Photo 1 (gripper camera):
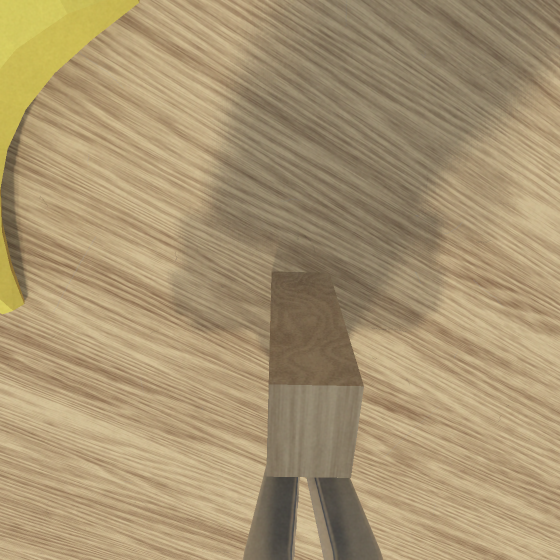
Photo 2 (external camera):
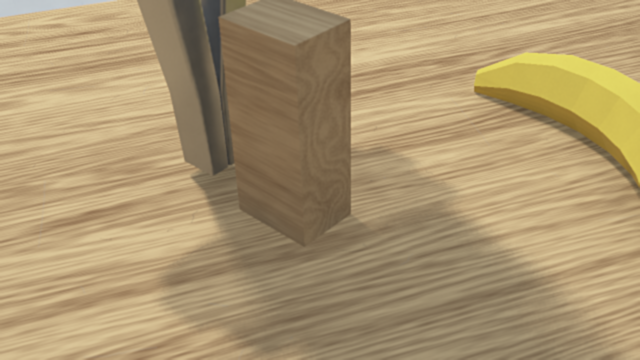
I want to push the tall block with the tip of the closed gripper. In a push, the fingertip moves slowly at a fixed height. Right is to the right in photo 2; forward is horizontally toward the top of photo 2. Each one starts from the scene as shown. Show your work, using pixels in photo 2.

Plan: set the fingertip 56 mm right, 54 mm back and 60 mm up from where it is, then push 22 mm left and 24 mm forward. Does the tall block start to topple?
Center of mass: (290, 122)
Path: (376, 76) to (298, 41)
The push is 66 mm up, and the edge of the base is 16 mm past the center of mass.
Tipping takes table friction over about 0.2, and most tables have more.
Answer: Yes

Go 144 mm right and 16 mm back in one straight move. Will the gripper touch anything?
Path of the gripper's tip: (214, 158) to (613, 174)
Height above the table: 6 mm to 6 mm
After 18 mm, a finger hits the tall block at (234, 10).
Answer: Yes.
